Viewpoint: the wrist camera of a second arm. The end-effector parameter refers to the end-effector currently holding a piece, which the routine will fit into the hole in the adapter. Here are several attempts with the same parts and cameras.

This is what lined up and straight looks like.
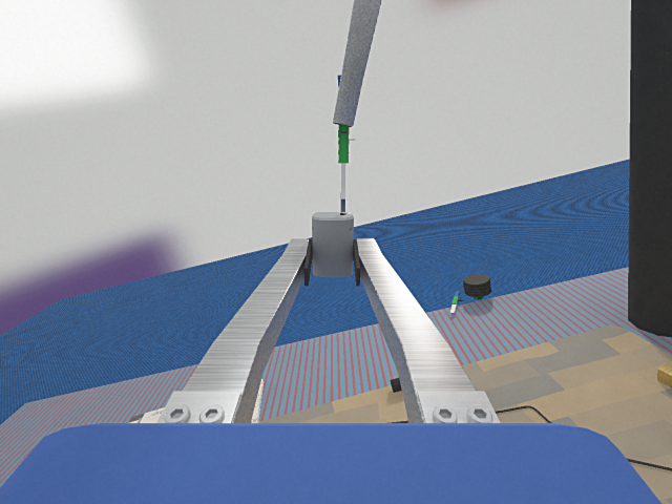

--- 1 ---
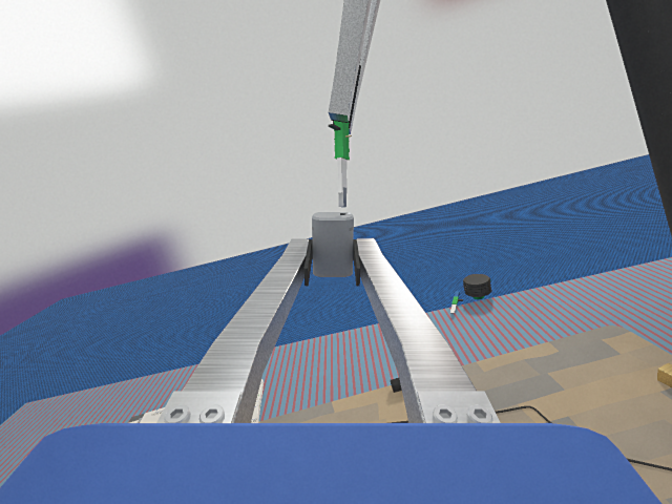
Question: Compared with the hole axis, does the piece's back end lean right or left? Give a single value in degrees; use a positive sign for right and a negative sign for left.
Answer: -1
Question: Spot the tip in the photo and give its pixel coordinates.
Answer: (343, 206)
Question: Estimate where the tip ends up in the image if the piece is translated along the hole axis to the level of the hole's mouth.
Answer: (343, 214)
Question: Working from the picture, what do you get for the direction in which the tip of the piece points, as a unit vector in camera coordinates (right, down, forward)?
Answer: [0.02, 1.00, 0.03]
